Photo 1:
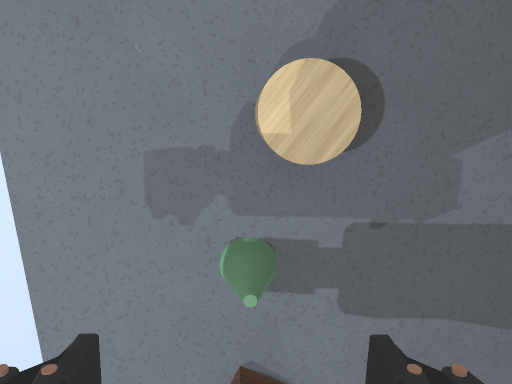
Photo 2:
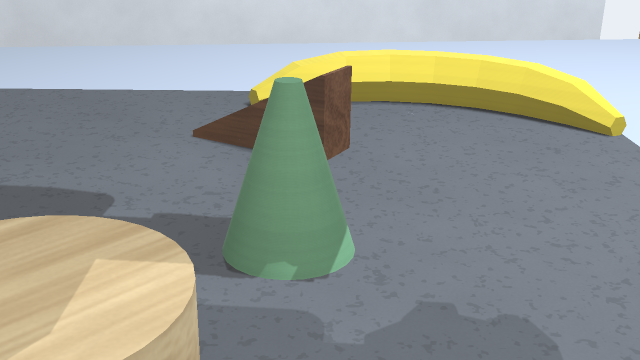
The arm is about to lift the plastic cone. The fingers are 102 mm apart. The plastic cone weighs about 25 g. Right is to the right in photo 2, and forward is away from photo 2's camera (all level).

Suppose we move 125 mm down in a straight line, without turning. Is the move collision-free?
No.
